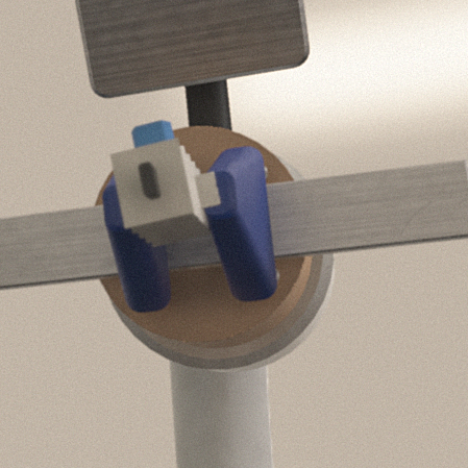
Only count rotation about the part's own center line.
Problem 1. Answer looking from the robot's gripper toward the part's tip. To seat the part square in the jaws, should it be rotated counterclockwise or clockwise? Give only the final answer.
counterclockwise
